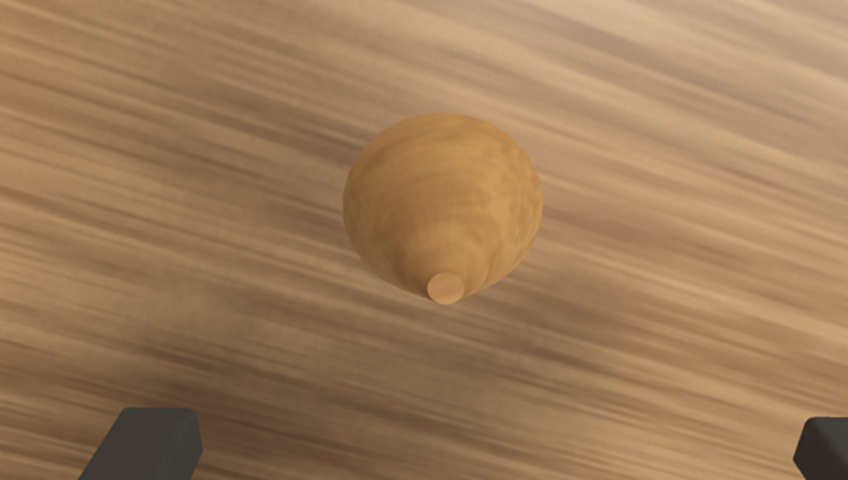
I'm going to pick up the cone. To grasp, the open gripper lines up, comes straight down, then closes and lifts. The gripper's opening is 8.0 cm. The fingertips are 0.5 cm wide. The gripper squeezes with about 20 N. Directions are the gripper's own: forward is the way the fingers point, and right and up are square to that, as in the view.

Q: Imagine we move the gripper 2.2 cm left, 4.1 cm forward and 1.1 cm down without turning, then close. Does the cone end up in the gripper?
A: No

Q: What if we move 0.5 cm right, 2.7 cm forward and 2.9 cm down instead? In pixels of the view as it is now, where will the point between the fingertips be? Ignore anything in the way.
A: (502, 451)

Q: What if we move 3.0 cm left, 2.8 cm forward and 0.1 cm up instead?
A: (309, 314)

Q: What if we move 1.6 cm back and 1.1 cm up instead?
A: (518, 457)

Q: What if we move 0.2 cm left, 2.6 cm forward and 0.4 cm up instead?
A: (475, 304)

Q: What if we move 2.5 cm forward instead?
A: (484, 331)
